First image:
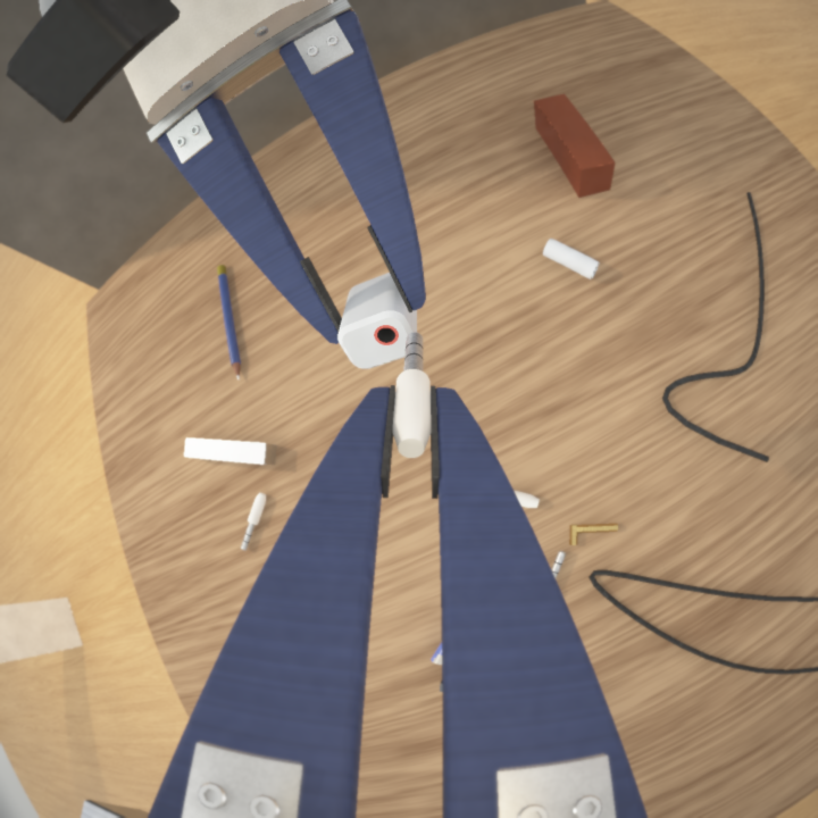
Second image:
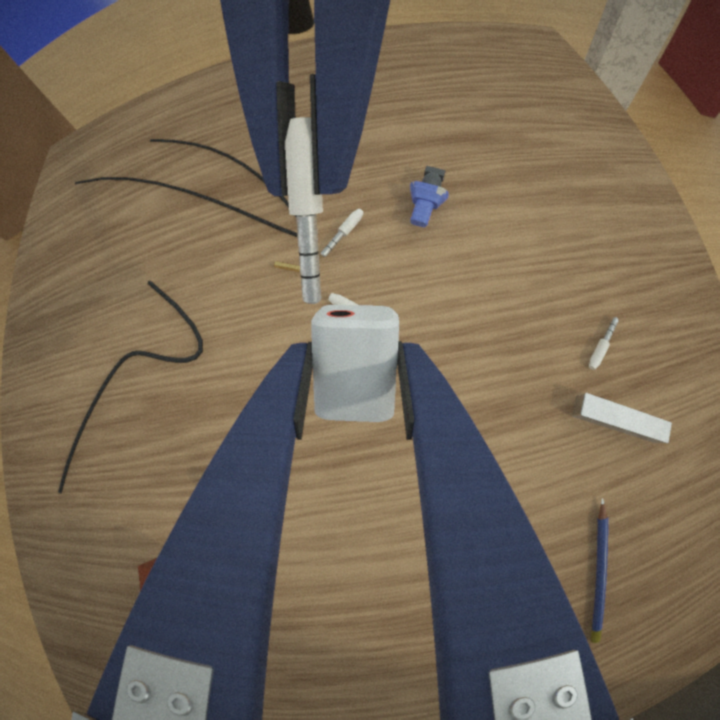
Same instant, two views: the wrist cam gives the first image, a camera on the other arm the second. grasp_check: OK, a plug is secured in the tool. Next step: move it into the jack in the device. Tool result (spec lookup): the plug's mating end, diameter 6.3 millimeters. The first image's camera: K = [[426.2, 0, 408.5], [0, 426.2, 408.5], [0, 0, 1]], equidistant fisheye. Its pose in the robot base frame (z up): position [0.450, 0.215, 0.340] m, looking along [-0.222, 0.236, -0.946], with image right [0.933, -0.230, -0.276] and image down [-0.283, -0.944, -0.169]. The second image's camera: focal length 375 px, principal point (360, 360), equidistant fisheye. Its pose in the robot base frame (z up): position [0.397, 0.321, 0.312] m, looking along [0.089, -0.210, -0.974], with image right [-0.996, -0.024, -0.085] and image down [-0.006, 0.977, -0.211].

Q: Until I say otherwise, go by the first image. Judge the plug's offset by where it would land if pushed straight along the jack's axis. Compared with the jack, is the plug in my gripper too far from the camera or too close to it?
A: It's too close to the camera.
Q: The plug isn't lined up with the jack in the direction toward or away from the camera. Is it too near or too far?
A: Too near
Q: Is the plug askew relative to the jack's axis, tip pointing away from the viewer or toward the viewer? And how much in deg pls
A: 7° away
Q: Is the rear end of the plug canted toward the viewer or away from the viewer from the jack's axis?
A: toward
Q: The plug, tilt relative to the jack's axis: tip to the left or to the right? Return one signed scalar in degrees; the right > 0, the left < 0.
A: 1
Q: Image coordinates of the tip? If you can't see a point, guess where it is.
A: (414, 338)
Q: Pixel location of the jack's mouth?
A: (386, 335)
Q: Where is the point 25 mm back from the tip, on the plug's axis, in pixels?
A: (413, 374)
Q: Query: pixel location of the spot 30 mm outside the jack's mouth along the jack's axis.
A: (381, 387)
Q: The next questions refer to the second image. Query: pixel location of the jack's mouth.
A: (340, 313)
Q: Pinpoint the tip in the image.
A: (312, 301)
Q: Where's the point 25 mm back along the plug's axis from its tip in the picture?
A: (307, 228)
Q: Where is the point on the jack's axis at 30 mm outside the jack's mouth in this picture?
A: (340, 220)
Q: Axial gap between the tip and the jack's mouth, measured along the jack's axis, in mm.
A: 2.9 mm
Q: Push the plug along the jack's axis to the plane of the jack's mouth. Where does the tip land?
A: (312, 310)
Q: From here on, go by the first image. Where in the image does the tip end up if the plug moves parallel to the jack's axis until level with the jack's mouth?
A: (414, 334)
